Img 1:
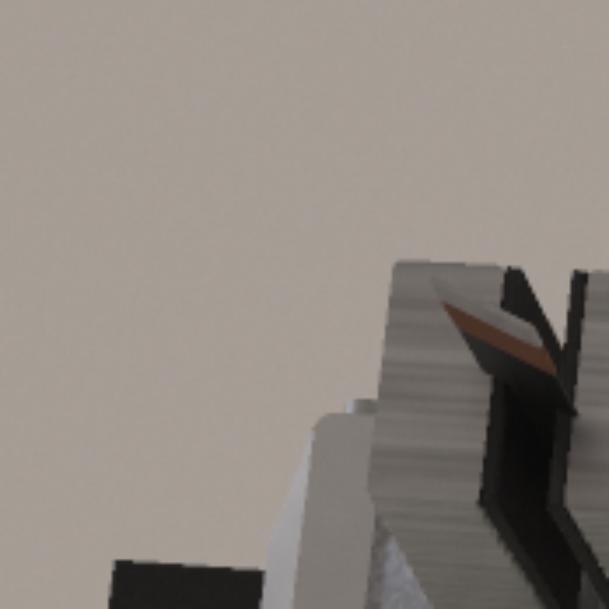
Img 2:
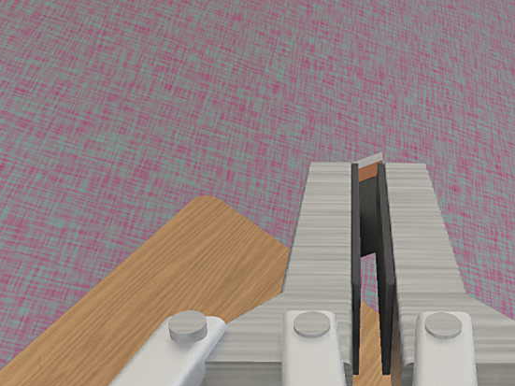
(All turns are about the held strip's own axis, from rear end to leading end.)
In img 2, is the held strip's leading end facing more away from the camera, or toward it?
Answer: Away
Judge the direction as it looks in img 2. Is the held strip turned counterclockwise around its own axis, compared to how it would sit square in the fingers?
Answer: Yes
